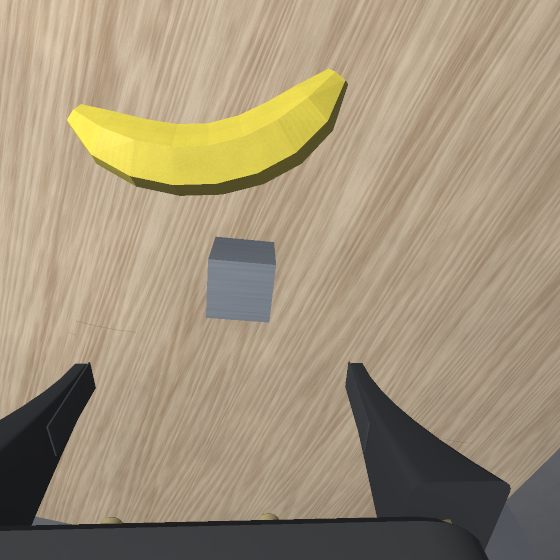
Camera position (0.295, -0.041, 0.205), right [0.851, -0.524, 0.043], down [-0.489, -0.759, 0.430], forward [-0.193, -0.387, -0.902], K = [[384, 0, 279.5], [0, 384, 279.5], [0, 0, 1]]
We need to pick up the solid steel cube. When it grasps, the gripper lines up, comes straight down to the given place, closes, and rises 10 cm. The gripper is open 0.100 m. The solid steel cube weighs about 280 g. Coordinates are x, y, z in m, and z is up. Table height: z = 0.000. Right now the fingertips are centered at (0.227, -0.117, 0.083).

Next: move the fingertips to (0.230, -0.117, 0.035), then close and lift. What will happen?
The fingers miss it, and close on air.

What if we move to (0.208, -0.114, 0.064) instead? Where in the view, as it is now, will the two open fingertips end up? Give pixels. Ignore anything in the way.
(72, 362) and (297, 361)

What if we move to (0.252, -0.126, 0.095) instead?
(151, 384) and (423, 382)

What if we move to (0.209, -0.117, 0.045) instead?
(95, 341) and (299, 341)
